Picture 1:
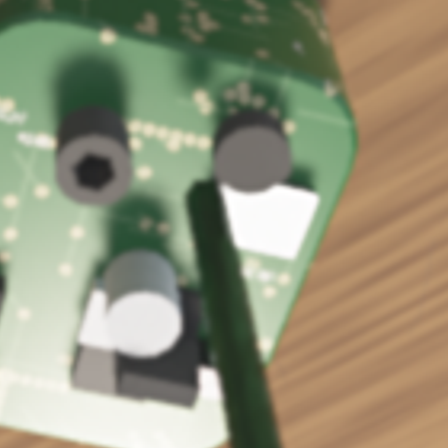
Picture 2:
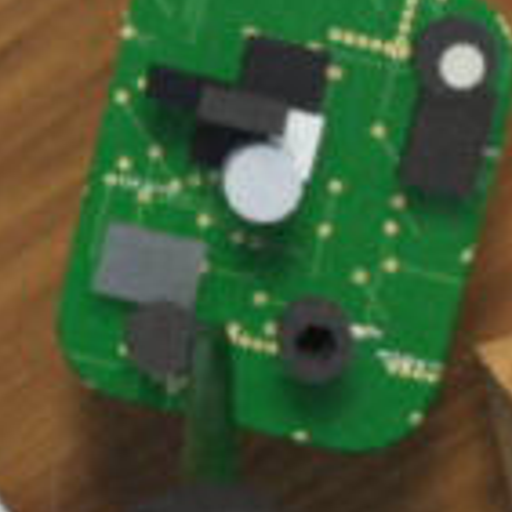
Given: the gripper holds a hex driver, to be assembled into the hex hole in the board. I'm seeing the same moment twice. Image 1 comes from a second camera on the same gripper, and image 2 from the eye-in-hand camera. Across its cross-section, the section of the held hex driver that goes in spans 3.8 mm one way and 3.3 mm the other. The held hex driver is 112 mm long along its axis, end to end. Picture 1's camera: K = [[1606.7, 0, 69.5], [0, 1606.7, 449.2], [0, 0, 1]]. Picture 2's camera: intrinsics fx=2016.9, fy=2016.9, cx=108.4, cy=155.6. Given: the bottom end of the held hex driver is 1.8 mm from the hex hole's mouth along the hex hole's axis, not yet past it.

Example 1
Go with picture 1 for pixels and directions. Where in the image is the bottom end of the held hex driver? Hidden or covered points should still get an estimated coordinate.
(204, 194)

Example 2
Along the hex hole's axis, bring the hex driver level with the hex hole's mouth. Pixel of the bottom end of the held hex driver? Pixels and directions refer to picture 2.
(210, 333)

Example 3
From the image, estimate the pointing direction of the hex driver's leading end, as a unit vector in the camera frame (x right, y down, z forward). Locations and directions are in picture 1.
[-0.04, -0.63, 0.78]

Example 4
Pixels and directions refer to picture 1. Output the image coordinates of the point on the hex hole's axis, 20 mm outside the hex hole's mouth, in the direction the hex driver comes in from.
(99, 302)

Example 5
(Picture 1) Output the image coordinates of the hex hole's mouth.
(93, 172)

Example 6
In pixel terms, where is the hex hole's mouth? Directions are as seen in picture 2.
(315, 344)

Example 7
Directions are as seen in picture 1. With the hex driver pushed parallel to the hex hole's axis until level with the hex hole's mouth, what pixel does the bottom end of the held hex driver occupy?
(203, 183)

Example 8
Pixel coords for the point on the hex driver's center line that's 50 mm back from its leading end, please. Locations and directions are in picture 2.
(209, 495)

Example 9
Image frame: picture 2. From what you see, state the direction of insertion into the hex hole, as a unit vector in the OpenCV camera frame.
[0.02, -0.11, 0.99]

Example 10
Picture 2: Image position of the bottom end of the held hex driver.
(210, 337)

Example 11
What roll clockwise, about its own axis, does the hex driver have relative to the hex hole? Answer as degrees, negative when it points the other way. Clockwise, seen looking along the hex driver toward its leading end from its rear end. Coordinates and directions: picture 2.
-17.1

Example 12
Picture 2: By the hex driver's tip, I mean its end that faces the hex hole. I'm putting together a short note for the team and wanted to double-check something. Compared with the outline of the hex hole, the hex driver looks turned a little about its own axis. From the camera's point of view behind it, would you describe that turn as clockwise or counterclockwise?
Counterclockwise

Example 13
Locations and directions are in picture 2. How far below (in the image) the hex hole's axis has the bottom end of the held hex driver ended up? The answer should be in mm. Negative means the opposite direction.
-1

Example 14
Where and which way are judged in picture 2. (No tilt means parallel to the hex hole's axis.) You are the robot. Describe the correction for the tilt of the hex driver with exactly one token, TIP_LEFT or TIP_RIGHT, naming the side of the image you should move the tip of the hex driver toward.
TIP_LEFT

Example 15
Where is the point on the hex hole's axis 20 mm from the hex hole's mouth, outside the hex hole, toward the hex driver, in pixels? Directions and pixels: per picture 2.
(335, 394)

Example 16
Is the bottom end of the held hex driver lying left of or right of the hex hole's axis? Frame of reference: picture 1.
Right
